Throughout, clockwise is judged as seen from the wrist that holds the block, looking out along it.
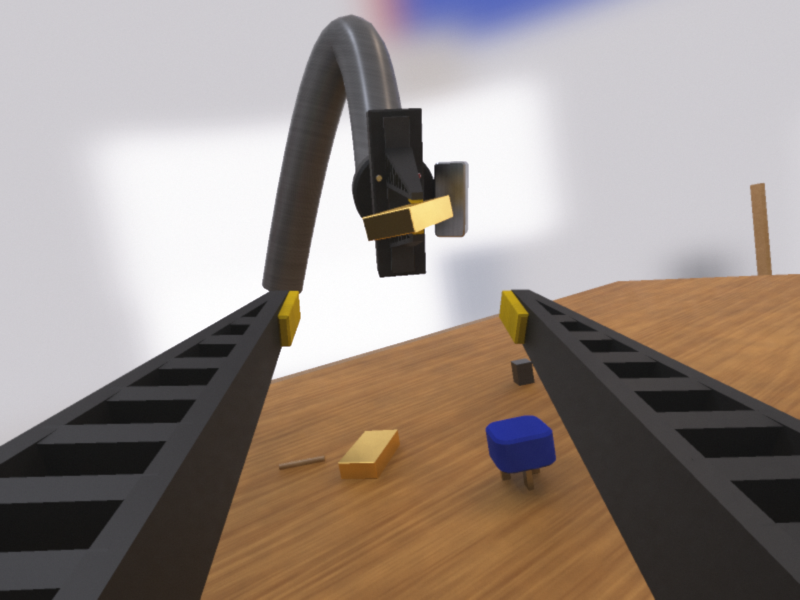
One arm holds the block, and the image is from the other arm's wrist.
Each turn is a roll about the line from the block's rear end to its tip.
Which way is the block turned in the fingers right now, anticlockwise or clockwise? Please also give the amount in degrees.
clockwise, 13 deg
